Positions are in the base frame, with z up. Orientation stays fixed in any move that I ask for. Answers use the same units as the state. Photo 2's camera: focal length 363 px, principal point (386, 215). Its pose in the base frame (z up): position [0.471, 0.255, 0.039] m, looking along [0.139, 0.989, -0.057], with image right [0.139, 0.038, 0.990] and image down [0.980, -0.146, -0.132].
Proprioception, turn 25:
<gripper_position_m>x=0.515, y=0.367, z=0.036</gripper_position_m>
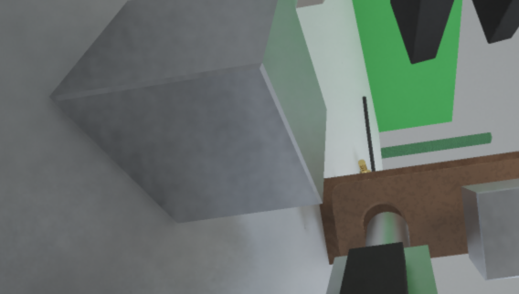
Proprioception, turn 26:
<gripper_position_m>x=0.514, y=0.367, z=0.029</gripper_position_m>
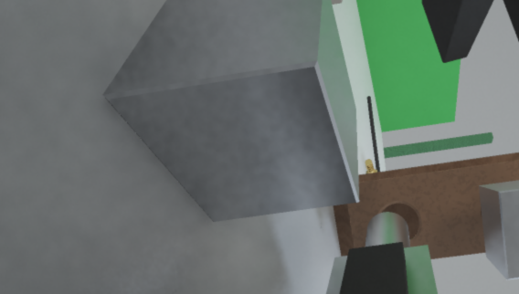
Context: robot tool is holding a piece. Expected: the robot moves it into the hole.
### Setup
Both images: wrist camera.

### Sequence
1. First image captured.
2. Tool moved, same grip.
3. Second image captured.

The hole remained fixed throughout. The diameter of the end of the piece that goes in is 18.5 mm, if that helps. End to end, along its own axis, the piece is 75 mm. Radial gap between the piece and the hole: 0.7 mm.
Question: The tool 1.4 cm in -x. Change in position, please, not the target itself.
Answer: x=-0.014, y=0.000, z=0.000
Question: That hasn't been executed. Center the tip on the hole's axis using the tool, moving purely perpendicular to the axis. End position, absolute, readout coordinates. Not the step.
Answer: x=0.514, y=0.367, z=0.034
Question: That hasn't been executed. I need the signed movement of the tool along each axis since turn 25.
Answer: x=-0.001, y=0.000, z=-0.007
